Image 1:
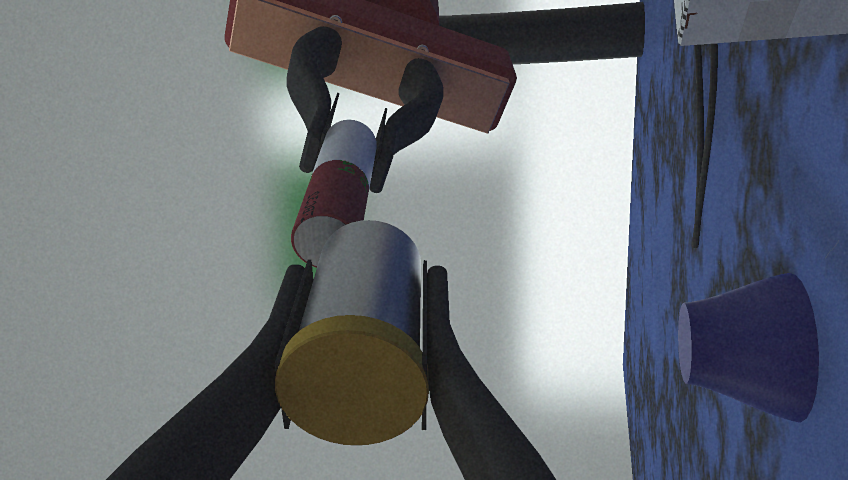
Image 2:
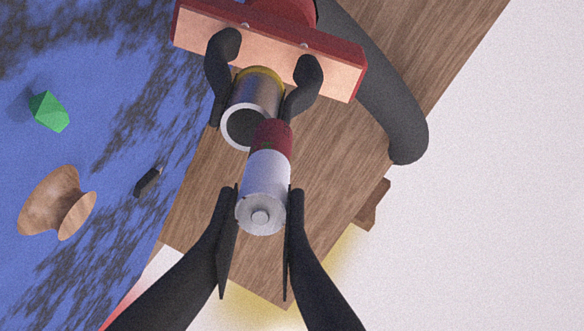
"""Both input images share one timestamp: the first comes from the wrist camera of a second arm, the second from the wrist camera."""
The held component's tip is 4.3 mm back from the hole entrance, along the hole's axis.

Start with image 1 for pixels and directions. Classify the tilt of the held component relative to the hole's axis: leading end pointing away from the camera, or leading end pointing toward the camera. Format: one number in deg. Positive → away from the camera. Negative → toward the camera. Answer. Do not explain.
+3.2
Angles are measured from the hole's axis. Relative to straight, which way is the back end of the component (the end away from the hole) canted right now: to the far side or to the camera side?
Camera side
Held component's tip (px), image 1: [324, 242]
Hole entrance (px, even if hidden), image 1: [370, 264]
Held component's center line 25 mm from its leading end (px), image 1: [339, 186]
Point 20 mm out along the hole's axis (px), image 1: [377, 218]
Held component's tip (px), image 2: [273, 135]
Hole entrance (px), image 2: [247, 128]
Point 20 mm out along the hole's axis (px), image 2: [239, 155]
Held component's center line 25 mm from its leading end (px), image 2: [268, 169]
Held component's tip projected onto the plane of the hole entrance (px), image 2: [274, 130]
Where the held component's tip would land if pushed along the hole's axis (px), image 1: [321, 253]
